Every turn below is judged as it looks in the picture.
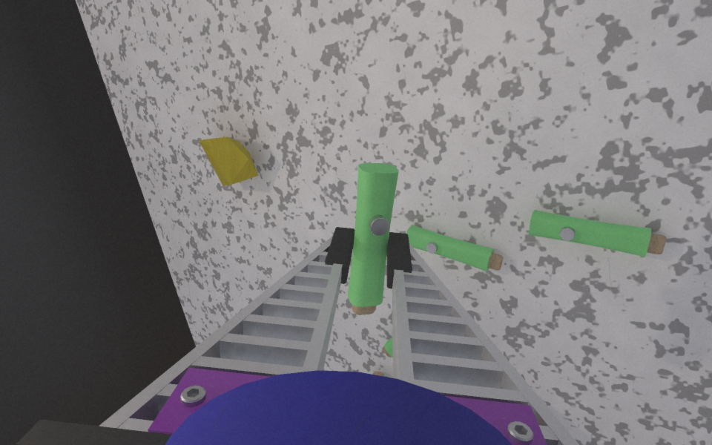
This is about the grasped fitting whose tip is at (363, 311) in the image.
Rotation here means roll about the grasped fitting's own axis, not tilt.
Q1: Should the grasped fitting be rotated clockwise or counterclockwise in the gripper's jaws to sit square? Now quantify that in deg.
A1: clockwise, 18°
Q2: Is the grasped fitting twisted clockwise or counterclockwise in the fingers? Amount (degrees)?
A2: counterclockwise, 18°
